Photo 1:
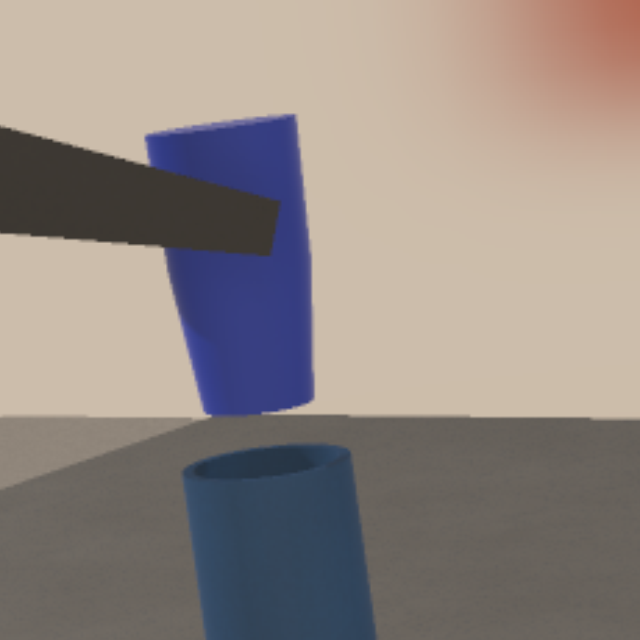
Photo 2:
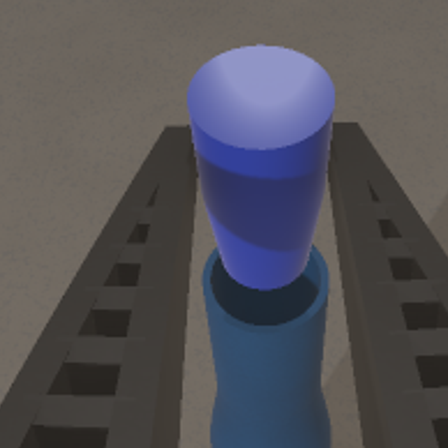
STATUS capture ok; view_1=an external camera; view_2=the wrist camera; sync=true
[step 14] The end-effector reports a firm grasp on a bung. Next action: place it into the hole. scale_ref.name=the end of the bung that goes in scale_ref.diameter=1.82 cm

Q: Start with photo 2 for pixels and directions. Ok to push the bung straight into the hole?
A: Yes. It's lined up and straight, so guide it straight in.
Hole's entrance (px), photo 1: (266, 462)
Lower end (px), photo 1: (258, 404)
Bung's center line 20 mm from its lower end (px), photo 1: (237, 249)
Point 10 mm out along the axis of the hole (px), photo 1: (255, 384)
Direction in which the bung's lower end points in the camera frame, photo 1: [0.14, 0.99, 0.03]
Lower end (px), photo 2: (264, 253)
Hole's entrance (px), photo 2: (265, 278)
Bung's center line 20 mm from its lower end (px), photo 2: (262, 173)
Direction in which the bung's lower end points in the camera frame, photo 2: [-0.05, 0.71, 0.70]
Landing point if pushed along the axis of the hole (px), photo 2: (265, 277)
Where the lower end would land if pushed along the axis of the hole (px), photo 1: (266, 462)
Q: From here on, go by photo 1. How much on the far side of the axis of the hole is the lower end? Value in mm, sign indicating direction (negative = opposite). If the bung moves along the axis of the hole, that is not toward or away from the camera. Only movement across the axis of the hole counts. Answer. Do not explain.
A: 0
